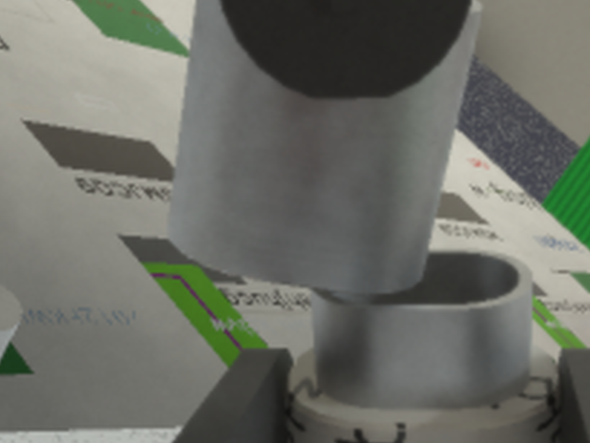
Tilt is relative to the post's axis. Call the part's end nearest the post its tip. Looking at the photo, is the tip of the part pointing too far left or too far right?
It's pointing too far left.

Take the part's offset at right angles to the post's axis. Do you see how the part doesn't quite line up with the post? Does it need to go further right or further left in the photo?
It needs to go further right.

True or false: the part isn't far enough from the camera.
False

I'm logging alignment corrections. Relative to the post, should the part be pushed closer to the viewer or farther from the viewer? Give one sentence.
It should be pushed closer to the viewer.

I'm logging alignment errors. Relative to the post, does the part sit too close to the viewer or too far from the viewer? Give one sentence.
It sits too far from the viewer.

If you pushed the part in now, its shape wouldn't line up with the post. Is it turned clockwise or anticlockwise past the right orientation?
It's turned anticlockwise past it.

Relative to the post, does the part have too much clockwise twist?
No.

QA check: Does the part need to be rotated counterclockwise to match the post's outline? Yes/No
No
